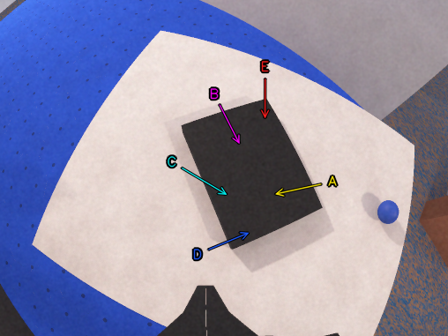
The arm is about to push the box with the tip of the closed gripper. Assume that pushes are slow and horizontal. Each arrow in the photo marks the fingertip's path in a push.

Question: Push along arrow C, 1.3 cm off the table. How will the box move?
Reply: It slides, and turns counterclockwise by about 15° (seen from above).
